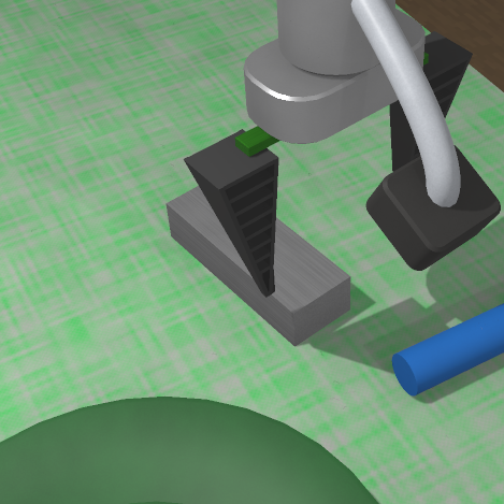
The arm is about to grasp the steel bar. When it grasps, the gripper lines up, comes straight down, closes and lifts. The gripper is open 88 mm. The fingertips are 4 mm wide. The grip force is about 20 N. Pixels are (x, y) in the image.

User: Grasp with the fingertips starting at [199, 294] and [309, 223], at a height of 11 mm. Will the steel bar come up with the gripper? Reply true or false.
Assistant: true
